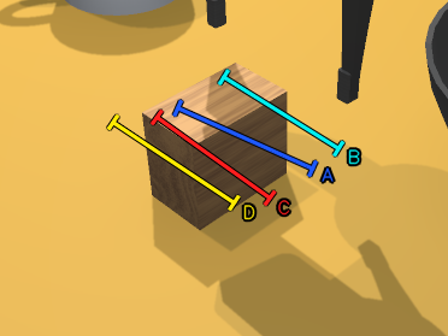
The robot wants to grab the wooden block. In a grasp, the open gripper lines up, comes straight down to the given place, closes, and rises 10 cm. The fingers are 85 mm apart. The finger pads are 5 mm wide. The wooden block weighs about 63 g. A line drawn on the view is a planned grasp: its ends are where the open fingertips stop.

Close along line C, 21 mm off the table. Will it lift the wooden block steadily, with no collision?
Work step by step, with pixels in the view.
Open fingertips: (157, 117) and (269, 198)
Way in: clear.
The fingers overlap it by 29 mm from their tips.
Width at the pads: 35 mm
Once gripped, the pads press on it head-on.
Weight: about 63 g
Center of mass: (218, 144), 5 mm horizontally from the middle of where it's gripped
The pads can hold that.
Answer: Yes
